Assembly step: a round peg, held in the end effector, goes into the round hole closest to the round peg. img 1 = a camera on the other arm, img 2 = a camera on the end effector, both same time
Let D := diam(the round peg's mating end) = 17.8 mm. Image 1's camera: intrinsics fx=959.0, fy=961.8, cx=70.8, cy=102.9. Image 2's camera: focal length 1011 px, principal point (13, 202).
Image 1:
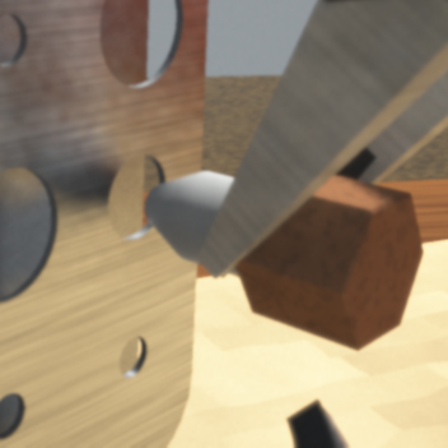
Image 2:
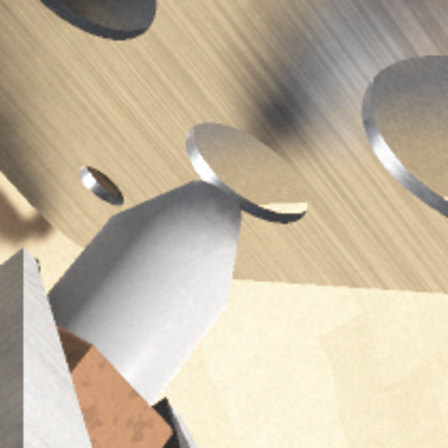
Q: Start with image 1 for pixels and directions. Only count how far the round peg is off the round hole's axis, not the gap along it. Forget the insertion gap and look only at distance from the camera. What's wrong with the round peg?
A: Too close to the camera.
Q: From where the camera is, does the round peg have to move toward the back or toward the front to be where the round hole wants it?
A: back
